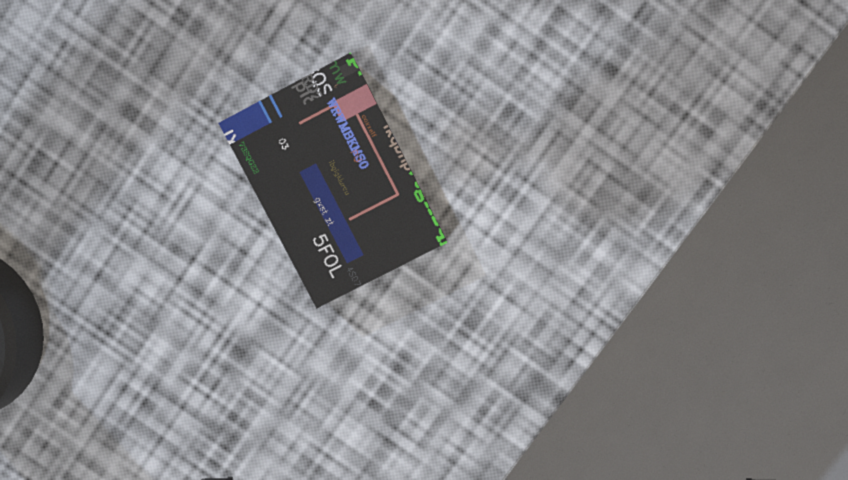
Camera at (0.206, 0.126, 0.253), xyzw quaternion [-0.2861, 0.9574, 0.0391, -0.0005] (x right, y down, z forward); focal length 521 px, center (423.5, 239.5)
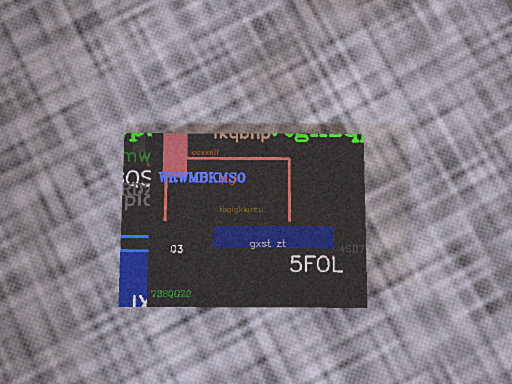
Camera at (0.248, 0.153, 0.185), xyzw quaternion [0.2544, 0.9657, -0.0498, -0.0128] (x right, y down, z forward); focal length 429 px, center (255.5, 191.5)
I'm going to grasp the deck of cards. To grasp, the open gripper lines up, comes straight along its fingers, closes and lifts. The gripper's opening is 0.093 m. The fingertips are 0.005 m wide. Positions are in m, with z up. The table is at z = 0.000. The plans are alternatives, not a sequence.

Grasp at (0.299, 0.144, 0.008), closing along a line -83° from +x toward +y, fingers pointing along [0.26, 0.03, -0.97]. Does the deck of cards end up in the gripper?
No.

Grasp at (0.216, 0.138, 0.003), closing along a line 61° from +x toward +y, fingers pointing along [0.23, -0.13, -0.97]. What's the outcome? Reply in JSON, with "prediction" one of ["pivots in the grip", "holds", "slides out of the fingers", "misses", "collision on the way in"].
{"prediction": "collision on the way in"}

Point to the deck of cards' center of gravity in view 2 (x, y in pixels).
(244, 219)
